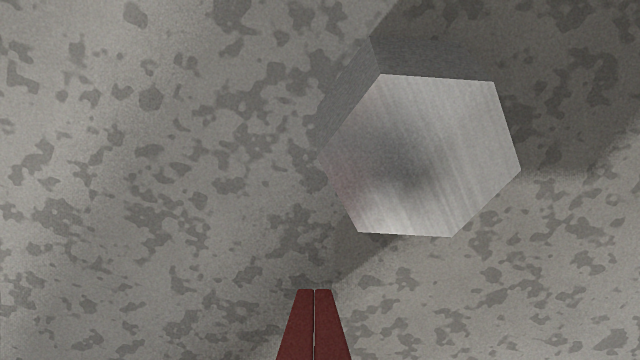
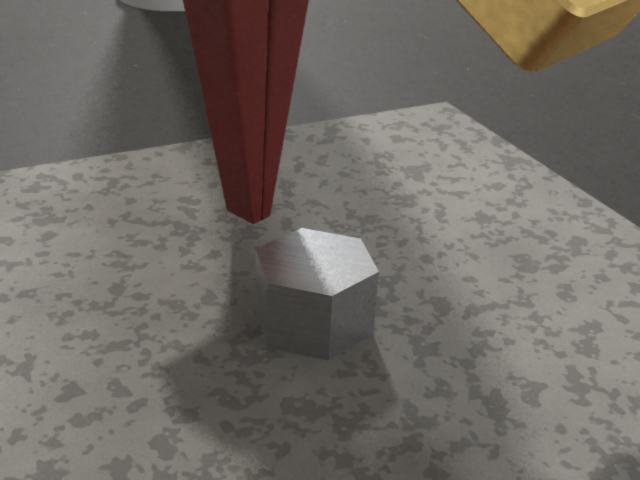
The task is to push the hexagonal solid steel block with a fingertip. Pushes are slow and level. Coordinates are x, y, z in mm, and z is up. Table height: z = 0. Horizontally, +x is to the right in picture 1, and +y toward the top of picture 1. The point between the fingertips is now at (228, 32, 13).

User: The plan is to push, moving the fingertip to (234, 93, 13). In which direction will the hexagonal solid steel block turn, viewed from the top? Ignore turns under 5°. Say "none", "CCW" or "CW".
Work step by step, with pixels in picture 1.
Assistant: The push goes from (314, 305) to (335, 136).
In picture 1, it goes mostly up.
The center of mass is at (410, 135).
The push's line passes left of the center of mass.
Pushing up, left of the center of mass, turns it clockwise.
Answer: CW

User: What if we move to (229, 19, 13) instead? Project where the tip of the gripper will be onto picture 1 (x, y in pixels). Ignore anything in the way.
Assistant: (317, 334)
